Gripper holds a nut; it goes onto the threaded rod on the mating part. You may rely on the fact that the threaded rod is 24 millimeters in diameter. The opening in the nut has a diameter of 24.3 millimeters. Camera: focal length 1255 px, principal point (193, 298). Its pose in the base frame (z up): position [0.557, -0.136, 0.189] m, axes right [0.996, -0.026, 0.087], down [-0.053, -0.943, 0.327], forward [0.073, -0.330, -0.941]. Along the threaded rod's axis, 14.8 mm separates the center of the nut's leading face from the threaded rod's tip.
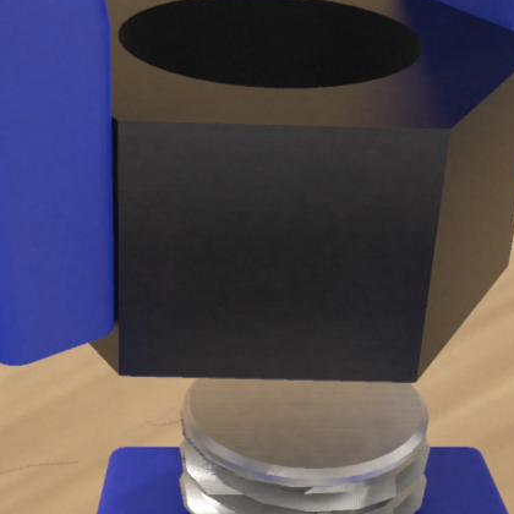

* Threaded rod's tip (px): (305, 401)
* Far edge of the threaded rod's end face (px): (305, 344)
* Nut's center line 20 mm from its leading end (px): (269, 41)
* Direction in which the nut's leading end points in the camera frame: [-0.03, 0.87, 0.49]
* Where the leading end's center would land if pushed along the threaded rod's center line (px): (252, 405)
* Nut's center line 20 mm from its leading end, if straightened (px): (262, 39)
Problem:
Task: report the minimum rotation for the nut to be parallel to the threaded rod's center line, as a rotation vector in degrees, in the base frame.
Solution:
[-2, 0, 1]
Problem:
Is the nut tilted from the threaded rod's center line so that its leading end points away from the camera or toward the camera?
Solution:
Away
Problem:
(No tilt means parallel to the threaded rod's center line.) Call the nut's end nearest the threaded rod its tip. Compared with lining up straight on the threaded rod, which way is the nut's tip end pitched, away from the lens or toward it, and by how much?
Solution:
Away from the lens, 2°
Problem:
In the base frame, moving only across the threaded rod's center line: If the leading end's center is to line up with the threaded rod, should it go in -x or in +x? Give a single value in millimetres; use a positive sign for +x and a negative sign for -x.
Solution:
+5.0
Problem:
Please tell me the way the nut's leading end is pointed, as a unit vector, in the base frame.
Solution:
[-0.04, -0.98, -0.18]
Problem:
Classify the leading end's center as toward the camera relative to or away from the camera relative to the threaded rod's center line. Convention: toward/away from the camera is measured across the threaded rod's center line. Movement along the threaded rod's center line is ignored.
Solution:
Toward
